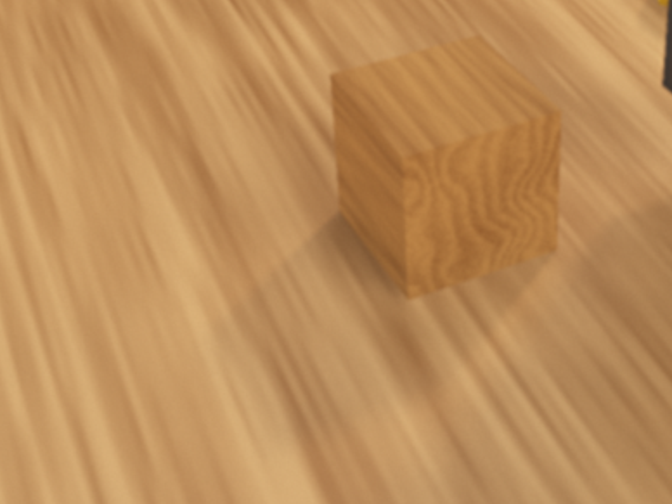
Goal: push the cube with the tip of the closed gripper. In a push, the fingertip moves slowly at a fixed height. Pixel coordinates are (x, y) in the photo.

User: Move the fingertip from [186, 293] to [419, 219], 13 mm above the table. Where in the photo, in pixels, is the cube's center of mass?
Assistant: [444, 163]

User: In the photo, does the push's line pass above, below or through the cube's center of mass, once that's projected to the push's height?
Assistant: Below it

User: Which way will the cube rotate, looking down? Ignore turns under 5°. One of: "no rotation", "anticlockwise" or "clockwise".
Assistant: anticlockwise
